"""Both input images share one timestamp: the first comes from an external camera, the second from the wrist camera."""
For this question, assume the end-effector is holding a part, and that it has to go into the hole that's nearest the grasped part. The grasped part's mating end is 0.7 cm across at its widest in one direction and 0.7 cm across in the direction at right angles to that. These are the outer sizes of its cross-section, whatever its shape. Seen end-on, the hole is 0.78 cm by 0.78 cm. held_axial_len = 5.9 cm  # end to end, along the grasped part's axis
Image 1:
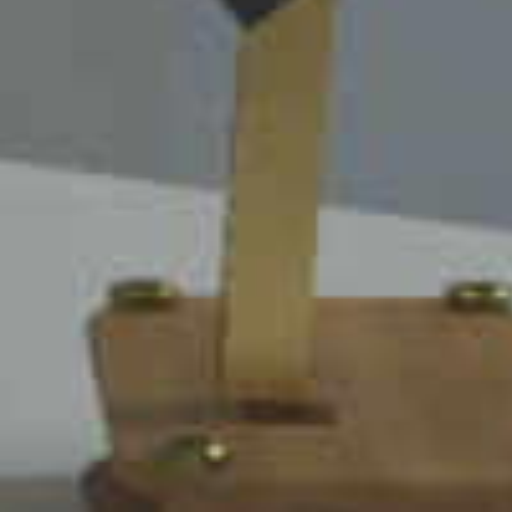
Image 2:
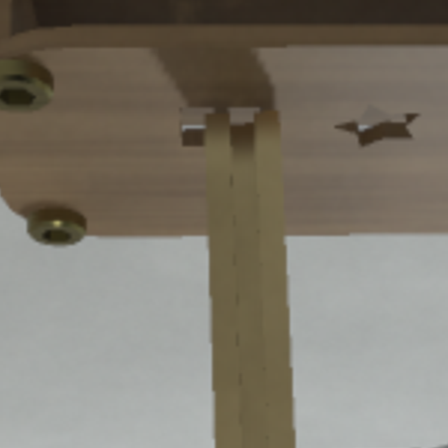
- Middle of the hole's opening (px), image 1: [289, 413]
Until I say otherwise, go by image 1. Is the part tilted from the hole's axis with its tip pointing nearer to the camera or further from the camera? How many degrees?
Nearer, 1 degree
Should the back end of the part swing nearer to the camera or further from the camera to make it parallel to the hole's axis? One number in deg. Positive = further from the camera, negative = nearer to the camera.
-1
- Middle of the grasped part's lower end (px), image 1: [258, 391]
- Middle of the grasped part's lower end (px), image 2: [242, 128]
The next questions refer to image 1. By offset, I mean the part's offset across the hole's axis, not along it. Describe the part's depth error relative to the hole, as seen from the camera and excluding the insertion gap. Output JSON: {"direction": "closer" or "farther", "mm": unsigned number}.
{"direction": "farther", "mm": 2}
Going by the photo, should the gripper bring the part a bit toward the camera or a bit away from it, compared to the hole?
A bit toward the camera, 2 mm.
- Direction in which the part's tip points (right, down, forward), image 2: [-0.04, -0.96, 0.28]
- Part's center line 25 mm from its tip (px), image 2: [252, 380]
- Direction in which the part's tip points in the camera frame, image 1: [-0.08, 0.99, 0.12]
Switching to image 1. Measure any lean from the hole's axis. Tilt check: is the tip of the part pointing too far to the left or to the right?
left
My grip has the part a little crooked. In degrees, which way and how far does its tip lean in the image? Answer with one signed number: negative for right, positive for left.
2°
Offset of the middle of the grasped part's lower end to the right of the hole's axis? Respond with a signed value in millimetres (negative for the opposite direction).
-3
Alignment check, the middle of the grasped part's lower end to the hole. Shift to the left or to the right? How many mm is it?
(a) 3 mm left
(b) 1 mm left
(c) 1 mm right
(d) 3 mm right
d
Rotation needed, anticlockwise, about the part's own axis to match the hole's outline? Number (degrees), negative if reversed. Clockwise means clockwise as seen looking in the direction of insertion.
-2
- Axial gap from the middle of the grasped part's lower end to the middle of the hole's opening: 1 mm
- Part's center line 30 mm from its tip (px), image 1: [283, 40]
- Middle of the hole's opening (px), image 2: [220, 127]
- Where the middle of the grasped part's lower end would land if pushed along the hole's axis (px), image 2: [242, 115]
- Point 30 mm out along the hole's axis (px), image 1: [300, 62]
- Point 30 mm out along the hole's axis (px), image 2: [225, 423]
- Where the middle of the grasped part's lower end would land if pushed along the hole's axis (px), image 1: [257, 407]
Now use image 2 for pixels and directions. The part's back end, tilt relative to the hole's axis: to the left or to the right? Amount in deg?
Right, 1 degree
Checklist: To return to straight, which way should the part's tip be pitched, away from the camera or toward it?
The tip should be pitched 2° away from the camera.
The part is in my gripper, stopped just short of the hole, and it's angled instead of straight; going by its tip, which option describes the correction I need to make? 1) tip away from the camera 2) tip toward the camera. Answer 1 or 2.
1
